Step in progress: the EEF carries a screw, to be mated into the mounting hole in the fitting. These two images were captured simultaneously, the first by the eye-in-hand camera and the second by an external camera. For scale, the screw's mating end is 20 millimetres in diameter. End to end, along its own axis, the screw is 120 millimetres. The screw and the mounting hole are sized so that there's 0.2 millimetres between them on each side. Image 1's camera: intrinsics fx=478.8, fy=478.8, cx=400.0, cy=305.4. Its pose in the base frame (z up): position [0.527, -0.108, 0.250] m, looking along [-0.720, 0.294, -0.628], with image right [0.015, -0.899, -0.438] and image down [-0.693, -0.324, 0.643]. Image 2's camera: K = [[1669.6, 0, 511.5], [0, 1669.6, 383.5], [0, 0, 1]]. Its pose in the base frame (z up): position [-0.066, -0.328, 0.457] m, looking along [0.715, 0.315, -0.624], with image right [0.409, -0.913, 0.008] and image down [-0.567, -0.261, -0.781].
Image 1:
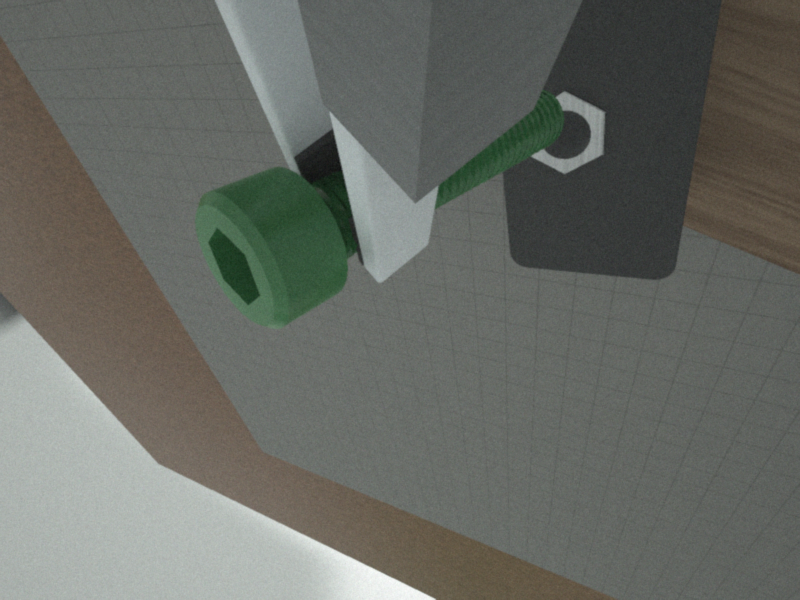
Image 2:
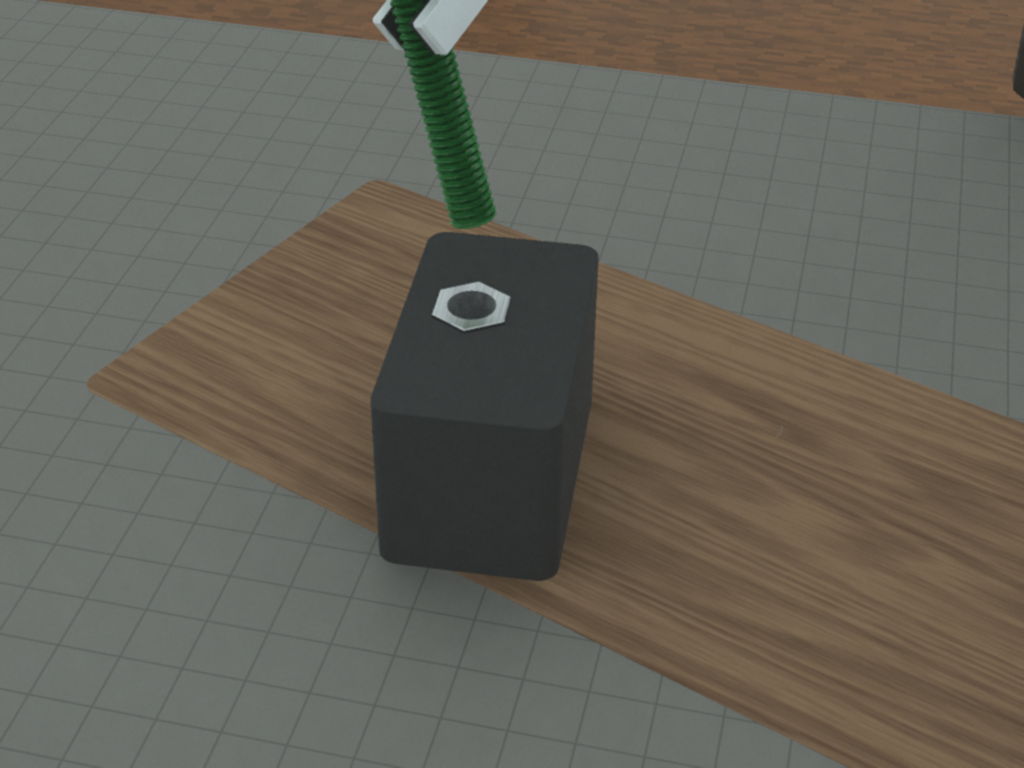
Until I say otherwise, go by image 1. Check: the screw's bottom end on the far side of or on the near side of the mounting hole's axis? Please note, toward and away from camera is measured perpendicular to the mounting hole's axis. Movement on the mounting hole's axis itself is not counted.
near side
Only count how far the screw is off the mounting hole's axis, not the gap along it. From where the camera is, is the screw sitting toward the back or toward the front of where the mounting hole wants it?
front
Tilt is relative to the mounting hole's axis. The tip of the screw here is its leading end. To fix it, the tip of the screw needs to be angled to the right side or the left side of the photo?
It needs to be angled to the left side.
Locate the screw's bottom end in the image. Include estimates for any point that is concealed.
(538, 118)
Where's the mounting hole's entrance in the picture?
(564, 135)
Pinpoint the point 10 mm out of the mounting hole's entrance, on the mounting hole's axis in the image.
(558, 146)
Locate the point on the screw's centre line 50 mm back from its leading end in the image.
(448, 162)
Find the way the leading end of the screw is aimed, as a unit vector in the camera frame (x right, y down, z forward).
[0.68, -0.47, 0.56]
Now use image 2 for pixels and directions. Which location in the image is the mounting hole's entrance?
(471, 305)
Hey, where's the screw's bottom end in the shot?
(474, 219)
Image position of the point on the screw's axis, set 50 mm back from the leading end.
(443, 104)
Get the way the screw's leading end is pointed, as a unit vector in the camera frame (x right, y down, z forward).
[0.23, 0.86, 0.46]
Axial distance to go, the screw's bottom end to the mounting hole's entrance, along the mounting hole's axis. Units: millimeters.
29 mm
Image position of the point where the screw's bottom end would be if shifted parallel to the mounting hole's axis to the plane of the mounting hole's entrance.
(474, 278)
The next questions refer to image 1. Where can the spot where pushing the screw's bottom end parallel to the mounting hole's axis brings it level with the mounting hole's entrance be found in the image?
(558, 88)
